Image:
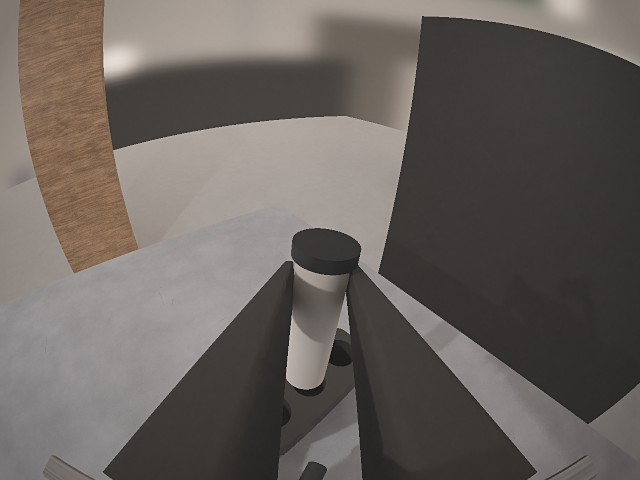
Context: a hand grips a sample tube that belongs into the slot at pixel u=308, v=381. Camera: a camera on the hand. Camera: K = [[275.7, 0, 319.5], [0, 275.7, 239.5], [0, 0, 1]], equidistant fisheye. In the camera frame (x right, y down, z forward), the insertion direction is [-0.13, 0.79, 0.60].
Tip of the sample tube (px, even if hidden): [304, 374]
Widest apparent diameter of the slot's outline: 34 px
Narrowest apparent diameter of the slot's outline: 30 px
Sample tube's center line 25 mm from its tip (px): [310, 340]
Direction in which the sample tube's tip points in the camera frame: [-0.14, 0.89, 0.44]
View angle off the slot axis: 24.1°
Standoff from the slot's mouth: 39.1 mm
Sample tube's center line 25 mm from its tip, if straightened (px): [309, 349]
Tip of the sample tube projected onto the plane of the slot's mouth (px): [298, 400]
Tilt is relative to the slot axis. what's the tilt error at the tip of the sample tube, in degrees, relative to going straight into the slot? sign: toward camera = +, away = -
+10.8°
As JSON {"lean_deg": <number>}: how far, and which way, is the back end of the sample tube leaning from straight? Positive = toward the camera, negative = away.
{"lean_deg": -10.8}
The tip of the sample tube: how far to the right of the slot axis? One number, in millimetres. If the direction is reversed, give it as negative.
-3.3
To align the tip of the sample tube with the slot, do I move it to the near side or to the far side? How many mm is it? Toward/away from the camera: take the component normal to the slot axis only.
14.3 mm to the far side
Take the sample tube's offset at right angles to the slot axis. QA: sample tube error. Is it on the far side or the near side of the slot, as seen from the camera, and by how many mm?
Near side, 14.3 mm
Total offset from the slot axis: 14.7 mm
